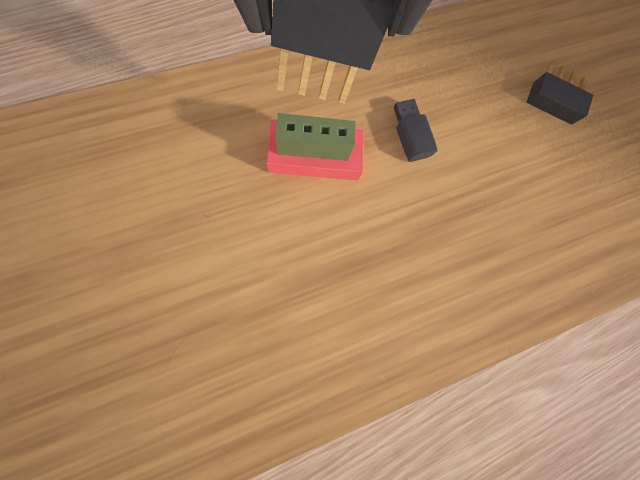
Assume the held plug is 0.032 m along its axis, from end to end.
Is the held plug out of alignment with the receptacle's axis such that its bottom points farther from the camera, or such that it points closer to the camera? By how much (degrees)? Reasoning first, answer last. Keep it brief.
If it were straight, the held plug would be seen about 39° from end-on
It's seen about 58° from end-on
Its back end leans 58 - 39 = 19° farther from the camera, so its bottom points closer to the camera
Answer: Closer, 19°
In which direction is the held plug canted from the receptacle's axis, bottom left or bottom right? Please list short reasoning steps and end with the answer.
Bottom at (311, 95)
20 mm back along its center line: (325, 34)
If it were straight, that would be at (315, 47)
The difference has a component of 8.9 px right
At about 3.27 px/mm, that's 8.9 / 3.27 = 2.7 mm
Its back end leans asin(2.7 / 20) = 8° that way, so its bottom points left
Answer: Left
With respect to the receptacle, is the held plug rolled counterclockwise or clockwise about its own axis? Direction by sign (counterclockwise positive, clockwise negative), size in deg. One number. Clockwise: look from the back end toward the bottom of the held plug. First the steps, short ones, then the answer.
Across its bottom, its midline runs from (276, 87) to (344, 101)
Matched to the receptacle, that would run from (276, 86) to (344, 103)
So it's rolled about 4° counterclockwise
Answer: 4
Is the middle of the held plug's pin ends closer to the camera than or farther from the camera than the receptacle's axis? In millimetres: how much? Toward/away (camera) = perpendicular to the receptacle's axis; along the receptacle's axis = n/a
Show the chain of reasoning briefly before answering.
Bottom at (311, 95), receptacle at (316, 129)
Gap along the axis ≈ 19.4 mm
Pushed straight in, it lands at (309, 125)
Its miss has a component of 2.5 px farther from the camera
Scale that way ≈ 2.0 px/mm
Offset = 2.5 / 2.0 = 1.2 mm
Answer: Farther, 1.2 mm
